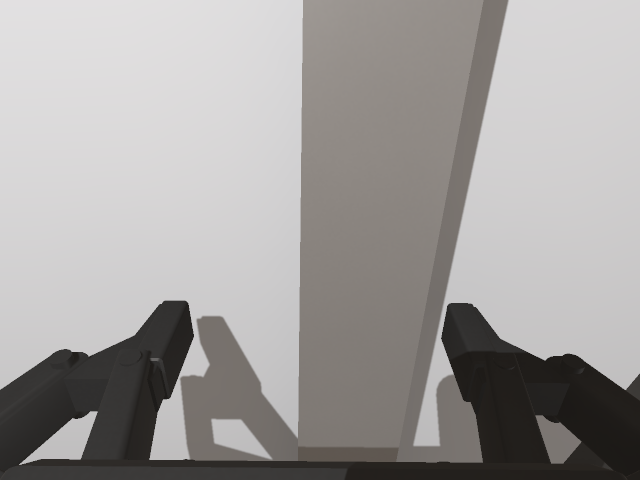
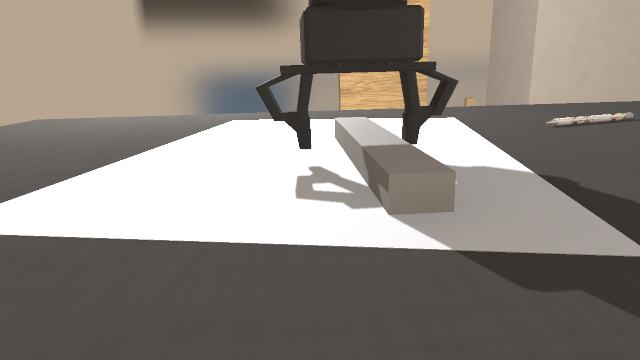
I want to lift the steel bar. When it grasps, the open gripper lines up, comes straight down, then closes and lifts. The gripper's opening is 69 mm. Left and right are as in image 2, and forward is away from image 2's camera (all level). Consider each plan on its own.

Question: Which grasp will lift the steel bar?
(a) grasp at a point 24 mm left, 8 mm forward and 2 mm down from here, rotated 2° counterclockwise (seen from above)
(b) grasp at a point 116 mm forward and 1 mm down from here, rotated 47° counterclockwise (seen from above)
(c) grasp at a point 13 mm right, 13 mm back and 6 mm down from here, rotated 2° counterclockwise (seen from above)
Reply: (c)

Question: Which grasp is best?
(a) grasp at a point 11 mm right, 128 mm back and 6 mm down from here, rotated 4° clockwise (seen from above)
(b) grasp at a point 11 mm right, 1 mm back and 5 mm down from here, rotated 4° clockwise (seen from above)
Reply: (b)

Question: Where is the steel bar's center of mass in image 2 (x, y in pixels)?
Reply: (372, 148)

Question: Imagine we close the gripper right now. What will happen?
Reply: It's held firmly, and lifts cleanly.
